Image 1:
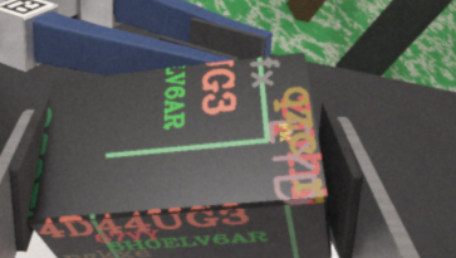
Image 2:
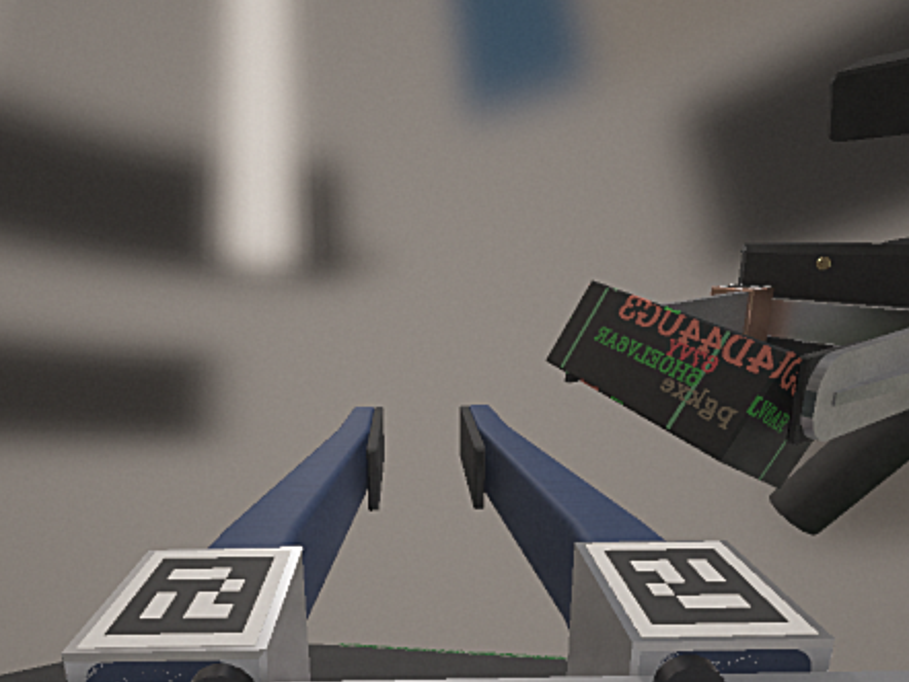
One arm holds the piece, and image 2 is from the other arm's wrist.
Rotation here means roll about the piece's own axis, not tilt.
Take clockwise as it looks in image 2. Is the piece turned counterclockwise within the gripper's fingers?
no
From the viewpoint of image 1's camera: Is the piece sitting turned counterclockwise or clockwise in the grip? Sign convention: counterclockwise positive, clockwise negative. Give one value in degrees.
+12
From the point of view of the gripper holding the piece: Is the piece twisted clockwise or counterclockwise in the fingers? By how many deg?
counterclockwise, 12°
